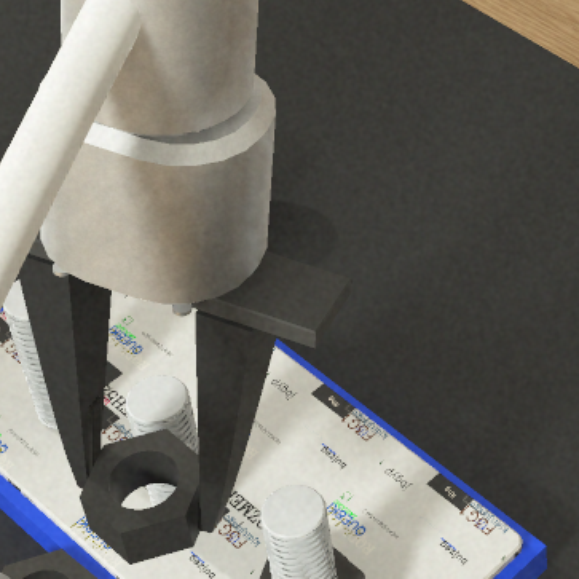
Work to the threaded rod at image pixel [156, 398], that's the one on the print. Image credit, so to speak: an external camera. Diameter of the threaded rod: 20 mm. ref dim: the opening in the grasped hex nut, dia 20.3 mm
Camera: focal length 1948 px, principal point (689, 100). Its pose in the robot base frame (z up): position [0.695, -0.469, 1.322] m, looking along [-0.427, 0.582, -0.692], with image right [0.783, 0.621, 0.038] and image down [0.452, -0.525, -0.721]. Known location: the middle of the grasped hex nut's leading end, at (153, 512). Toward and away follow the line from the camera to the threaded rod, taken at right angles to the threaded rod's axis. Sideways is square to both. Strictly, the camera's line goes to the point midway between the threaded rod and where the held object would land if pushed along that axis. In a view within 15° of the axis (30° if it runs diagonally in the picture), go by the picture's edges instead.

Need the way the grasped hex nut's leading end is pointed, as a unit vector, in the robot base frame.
[-0.01, 0.02, -1.00]
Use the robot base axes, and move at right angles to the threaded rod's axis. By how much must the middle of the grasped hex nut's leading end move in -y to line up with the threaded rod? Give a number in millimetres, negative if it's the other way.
-29
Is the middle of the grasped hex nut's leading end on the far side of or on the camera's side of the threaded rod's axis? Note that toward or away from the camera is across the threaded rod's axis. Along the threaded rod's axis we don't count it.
Camera's side
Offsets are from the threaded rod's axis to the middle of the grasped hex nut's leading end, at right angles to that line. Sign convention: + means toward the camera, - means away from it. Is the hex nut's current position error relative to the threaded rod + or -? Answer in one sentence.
The error is +.
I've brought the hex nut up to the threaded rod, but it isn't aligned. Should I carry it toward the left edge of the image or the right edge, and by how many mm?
The right edge, 9 mm
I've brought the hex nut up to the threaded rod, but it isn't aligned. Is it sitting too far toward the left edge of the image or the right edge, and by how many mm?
The left edge, 9 mm
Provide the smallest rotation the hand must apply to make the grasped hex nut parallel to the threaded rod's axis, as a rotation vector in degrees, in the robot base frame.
[-1, -1, 0]
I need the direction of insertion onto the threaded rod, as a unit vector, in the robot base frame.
[0.00, 0.00, -1.00]
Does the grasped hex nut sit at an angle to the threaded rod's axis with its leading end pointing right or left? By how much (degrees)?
Right, 1 degree
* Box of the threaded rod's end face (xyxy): [127, 375, 186, 421]
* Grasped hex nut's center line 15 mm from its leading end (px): (144, 483)
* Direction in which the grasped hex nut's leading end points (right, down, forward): [-0.03, 0.71, 0.71]
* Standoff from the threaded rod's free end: 2 mm
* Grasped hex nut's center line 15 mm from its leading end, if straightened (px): (145, 482)
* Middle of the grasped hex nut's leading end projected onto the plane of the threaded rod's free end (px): (154, 515)
